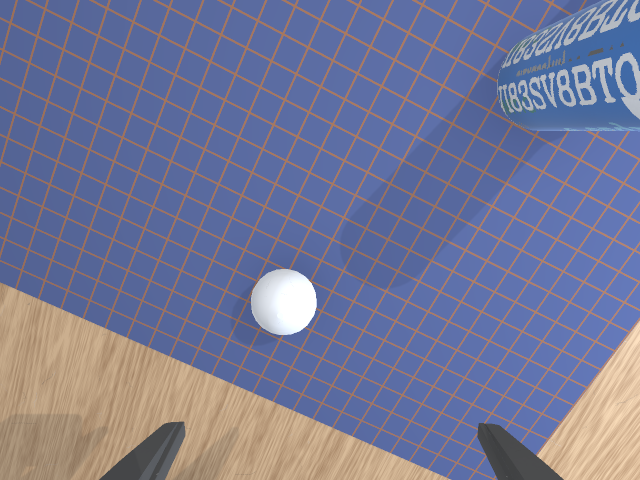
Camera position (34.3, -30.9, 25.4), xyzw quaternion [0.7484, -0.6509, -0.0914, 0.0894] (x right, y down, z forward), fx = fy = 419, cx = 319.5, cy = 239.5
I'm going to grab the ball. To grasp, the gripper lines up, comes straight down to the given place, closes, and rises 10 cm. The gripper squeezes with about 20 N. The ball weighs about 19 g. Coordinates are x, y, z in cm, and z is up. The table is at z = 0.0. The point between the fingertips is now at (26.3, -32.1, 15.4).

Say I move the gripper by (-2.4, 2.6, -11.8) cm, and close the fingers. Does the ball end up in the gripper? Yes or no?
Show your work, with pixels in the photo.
Open fingertips: (206, 315) and (351, 315)
Their height above the table: 3.6 cm
Way in: clear.
The fingers overlap it by 0.4 cm from their tips.
They meet a corner or a slope.
That's too steep for friction to hold.
Answer: No

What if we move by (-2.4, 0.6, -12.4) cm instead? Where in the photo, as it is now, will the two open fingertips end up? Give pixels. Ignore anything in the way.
(243, 315) and (383, 315)

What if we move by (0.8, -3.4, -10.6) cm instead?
(318, 285) and (476, 284)

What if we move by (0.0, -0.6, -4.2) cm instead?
(238, 354) and (455, 354)

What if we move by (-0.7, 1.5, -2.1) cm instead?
(160, 398) and (406, 399)

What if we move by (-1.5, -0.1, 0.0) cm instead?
(186, 472) and (468, 474)

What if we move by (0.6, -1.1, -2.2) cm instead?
(242, 371) and (492, 372)

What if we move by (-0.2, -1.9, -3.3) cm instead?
(268, 375) and (496, 376)
